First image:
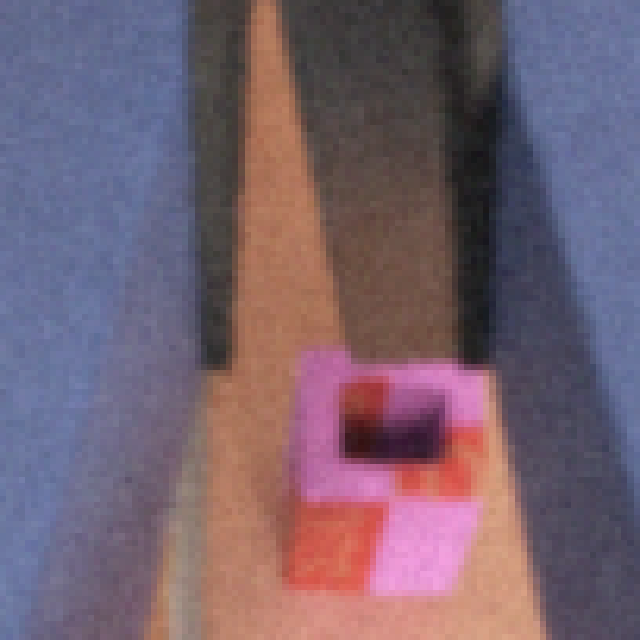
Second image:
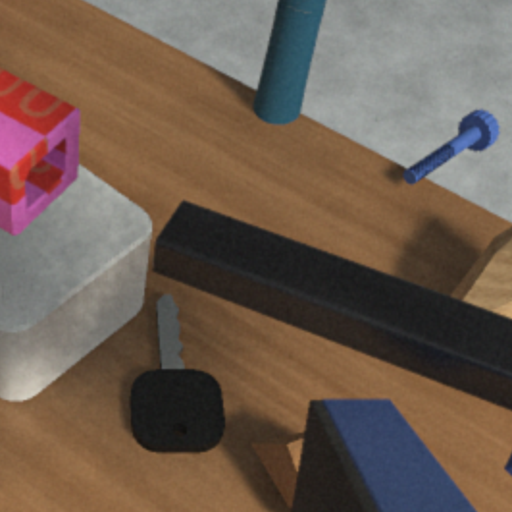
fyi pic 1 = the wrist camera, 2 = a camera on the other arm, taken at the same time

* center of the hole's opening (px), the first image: (392, 421)
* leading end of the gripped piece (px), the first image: (406, 325)
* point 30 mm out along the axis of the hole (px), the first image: (434, 252)
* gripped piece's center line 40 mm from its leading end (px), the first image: (367, 54)
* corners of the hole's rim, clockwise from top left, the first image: (336, 379), (448, 382), (450, 463), (335, 460)
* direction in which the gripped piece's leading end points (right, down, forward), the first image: [0.08, 0.52, 0.85]
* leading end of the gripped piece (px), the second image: (167, 235)
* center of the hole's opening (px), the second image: (48, 174)
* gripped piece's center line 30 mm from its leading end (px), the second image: (405, 325)
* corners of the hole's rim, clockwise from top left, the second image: (26, 174), (68, 136), (67, 174), (27, 212)
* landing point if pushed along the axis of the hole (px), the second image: (51, 171)
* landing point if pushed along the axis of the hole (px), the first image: (384, 420)
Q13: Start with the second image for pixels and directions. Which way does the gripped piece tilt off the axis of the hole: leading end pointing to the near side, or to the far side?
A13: near side
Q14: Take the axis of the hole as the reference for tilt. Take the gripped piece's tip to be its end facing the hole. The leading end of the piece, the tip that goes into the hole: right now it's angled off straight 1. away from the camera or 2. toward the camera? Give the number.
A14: 2
